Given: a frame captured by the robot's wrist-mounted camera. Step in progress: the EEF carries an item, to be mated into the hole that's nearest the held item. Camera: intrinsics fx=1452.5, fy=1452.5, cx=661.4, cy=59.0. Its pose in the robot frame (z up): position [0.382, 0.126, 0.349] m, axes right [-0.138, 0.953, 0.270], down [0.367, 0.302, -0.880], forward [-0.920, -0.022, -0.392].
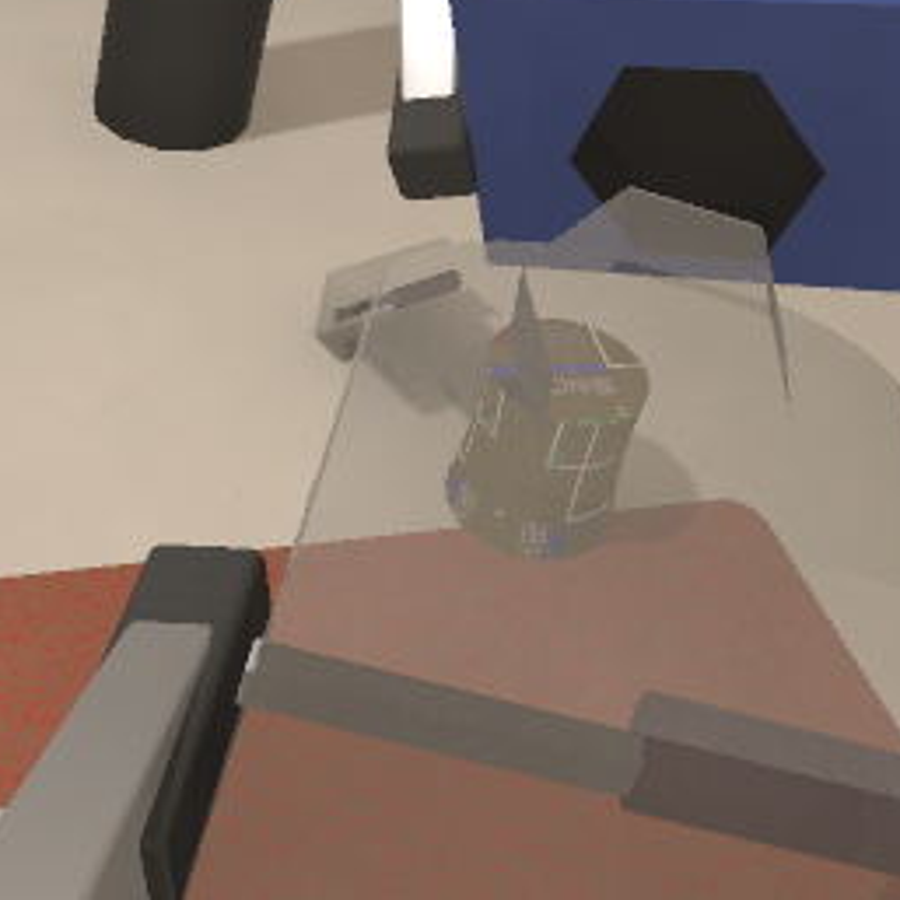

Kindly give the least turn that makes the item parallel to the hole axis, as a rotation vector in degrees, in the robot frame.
[-1, 4, -8]
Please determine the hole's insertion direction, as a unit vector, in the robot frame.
[-0.99, 0.00, 0.15]
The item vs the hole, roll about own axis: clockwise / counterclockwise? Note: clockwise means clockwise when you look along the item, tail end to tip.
Clockwise
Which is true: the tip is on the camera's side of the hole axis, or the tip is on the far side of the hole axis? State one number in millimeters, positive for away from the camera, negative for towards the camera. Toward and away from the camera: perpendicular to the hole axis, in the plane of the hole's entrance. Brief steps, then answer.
Tip at [655, 294], hole at [695, 166]
Gap along the axis ≈ 16.9 mm
Pushed straight in, it lands at [680, 205]
Its miss has a component of 41.3 px away from the camera
Scale that way ≈ 6.84 px/mm
Offset = 41.3 / 6.84 = 6.0 mm
Answer: 6.0
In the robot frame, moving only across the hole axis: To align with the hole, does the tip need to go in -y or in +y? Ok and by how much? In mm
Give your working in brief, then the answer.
Move right ≈ 0.4 mm, along [0.01, 1.00, 0.04]
Move away from the camera ≈ -6.0 mm, along [-0.15, 0.04, -0.99]
y: 0.4 × 1.0 + -6.0 × 0.04 = 0.2 mm
Answer: +y, 0.2 mm
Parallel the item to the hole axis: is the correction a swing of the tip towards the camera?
Yes
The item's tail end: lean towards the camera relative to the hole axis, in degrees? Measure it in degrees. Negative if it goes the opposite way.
4
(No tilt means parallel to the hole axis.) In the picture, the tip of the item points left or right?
left
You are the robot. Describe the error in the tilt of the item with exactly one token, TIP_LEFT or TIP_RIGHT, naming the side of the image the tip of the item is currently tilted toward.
TIP_LEFT
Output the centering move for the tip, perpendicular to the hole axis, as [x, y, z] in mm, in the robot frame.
[0.9, 0.2, 6.0]
